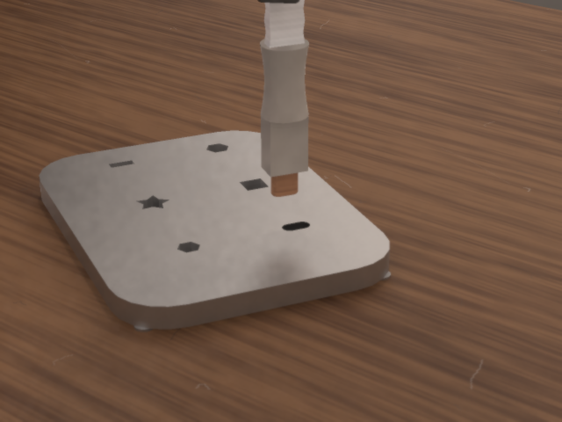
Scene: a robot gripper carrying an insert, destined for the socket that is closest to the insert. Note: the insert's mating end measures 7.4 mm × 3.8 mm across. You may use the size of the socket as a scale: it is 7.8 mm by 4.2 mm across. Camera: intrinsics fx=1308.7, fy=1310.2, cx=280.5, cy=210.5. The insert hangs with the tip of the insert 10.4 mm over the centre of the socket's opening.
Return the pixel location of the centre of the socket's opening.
(296, 226)

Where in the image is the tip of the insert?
(284, 192)

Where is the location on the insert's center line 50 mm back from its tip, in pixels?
(284, 8)

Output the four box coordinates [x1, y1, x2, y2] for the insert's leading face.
[271, 188, 297, 197]

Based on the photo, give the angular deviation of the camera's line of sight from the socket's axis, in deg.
64°

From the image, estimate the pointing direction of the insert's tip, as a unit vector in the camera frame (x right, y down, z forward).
[0.00, 0.90, 0.44]

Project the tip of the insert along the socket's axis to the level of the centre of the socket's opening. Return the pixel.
(284, 228)

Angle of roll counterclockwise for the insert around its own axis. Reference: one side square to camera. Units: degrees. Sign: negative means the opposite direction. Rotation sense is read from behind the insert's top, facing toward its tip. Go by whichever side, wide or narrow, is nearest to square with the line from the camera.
+21

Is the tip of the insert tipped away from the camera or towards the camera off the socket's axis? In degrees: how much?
away, 1°

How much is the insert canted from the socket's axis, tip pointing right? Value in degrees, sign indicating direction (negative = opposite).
0

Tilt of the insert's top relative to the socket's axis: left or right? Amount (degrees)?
0°

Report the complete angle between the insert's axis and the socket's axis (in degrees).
1°
